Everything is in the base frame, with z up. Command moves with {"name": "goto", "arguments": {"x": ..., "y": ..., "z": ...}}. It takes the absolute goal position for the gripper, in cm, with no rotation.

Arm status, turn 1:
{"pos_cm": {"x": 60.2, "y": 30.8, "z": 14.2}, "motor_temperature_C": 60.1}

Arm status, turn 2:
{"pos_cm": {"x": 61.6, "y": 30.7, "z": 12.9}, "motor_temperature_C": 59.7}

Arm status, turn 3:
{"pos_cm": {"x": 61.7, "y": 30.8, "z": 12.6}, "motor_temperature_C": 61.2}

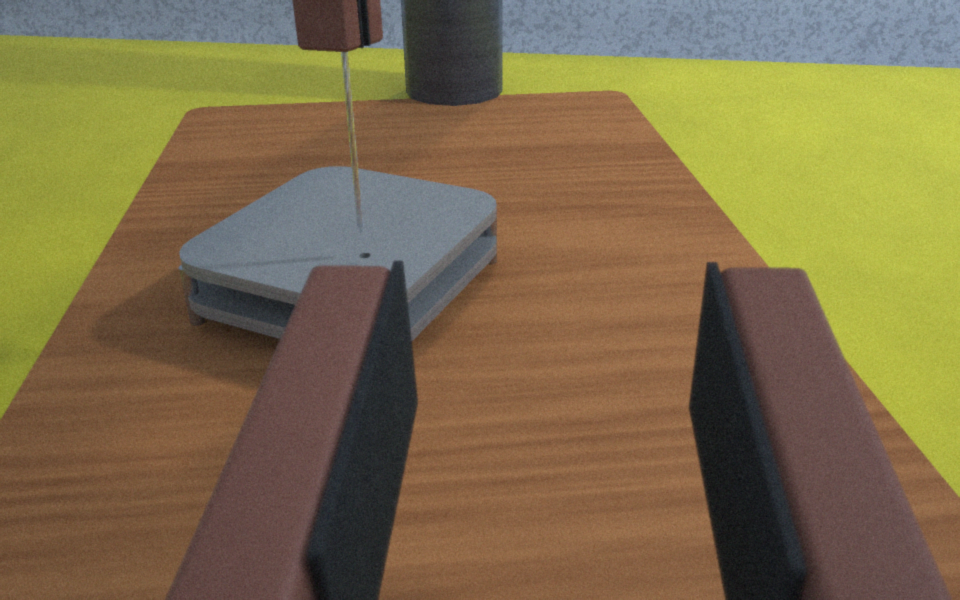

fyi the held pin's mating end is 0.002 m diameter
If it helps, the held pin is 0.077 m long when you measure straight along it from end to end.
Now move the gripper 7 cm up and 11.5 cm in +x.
{"name": "goto", "arguments": {"x": 73.2, "y": 30.8, "z": 19.6}}
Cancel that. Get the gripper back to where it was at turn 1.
{"name": "goto", "arguments": {"x": 60.2, "y": 30.8, "z": 14.2}}
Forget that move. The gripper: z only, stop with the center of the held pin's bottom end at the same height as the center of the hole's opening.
{"name": "goto", "arguments": {"x": 61.7, "y": 30.8, "z": 11.8}}
